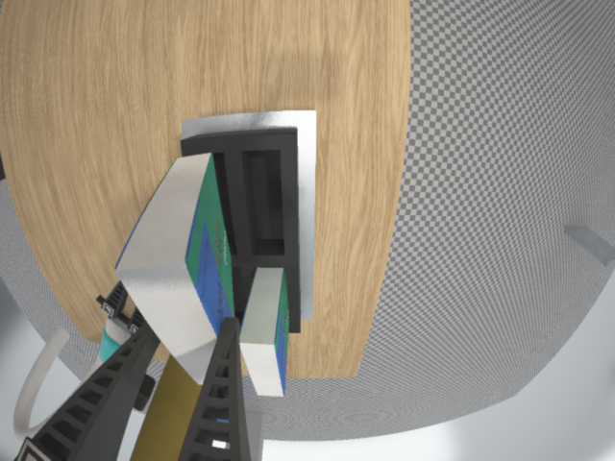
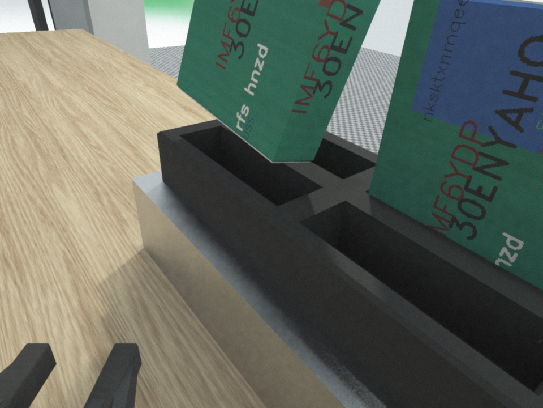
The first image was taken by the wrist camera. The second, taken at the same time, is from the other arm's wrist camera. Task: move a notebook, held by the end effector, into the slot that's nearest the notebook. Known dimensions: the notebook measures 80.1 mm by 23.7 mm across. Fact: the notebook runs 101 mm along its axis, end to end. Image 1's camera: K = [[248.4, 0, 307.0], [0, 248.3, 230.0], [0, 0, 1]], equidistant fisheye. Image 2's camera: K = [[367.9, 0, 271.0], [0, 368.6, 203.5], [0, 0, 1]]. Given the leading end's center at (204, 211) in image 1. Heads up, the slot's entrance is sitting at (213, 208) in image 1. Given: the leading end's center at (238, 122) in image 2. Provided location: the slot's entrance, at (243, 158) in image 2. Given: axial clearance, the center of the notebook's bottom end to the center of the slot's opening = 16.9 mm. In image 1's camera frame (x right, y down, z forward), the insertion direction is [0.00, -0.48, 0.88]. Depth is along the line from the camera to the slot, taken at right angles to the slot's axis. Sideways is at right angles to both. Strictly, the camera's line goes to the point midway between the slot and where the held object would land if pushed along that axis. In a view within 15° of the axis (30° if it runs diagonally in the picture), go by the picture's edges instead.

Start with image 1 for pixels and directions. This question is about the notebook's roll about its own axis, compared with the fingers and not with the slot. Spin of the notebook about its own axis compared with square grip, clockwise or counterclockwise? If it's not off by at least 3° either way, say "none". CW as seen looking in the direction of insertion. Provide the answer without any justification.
none
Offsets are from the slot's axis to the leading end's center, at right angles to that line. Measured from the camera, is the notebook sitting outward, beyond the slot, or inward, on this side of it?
Inward
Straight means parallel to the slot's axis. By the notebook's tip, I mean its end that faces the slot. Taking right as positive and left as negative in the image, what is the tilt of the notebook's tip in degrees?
-15°
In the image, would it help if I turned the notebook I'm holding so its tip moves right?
Yes
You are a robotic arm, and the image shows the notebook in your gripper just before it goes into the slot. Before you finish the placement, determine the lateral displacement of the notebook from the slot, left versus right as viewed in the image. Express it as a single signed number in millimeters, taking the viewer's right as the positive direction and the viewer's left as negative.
-3 mm
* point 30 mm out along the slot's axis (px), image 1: (199, 226)
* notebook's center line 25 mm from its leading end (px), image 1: (201, 232)
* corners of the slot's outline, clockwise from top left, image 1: (189, 155), (223, 152), (237, 254), (208, 254)
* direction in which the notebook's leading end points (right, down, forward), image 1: [-0.27, -0.55, 0.79]
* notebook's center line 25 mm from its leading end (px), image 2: (254, 68)
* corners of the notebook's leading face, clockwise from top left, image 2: (178, 88), (213, 93), (309, 162), (272, 163)
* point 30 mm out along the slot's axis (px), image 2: (244, 97)
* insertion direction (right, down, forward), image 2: [-0.05, 0.83, 0.55]
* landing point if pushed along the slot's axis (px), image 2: (237, 154)
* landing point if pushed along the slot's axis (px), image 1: (212, 202)
